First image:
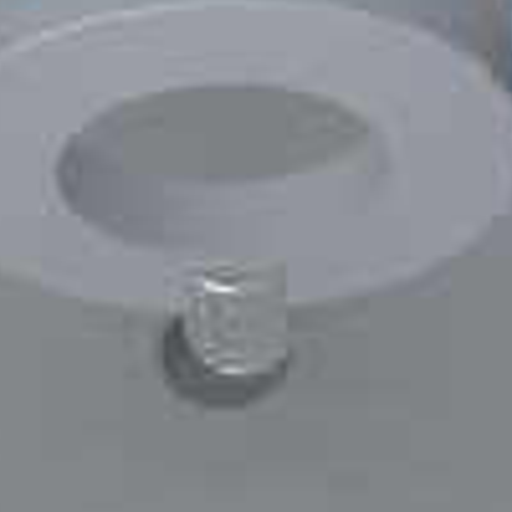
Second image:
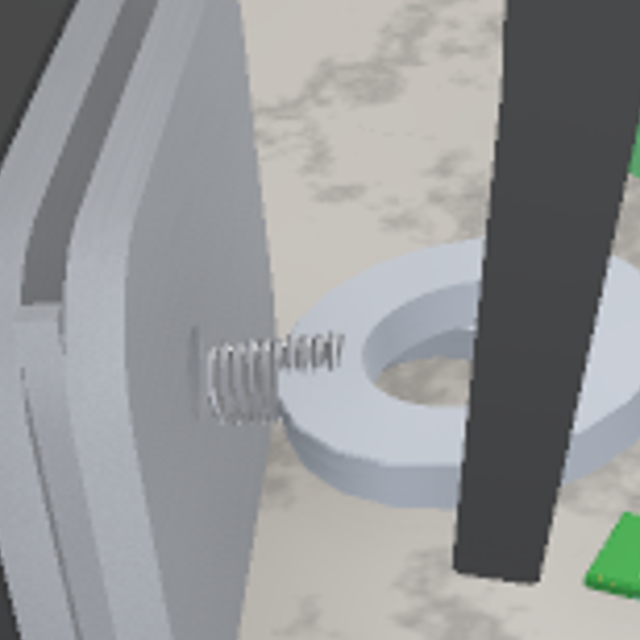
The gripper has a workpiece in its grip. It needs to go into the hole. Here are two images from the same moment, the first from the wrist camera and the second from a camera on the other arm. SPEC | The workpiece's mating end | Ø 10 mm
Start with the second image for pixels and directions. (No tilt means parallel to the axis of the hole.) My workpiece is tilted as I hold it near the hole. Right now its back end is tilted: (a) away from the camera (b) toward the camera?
b

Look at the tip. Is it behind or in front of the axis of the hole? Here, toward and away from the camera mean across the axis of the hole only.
in front

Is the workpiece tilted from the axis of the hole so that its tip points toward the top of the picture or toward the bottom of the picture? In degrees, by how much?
down, 3 degrees

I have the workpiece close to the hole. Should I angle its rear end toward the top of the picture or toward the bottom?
Bottom

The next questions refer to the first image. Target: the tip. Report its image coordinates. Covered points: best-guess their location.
[243, 322]

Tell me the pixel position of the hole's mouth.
[224, 344]

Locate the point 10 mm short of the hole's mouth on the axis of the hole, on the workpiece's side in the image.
[210, 276]

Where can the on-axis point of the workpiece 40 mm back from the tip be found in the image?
[214, 62]

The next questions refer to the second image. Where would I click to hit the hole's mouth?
[197, 374]

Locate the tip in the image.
[219, 384]

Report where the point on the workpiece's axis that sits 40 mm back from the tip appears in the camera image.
[564, 355]

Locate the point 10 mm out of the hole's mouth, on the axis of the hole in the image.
[282, 371]

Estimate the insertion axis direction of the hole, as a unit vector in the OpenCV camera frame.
[-1.00, 0.03, -0.01]

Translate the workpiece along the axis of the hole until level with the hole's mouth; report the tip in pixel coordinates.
[195, 385]

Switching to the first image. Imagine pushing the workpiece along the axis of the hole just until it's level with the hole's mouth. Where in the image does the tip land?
[247, 340]
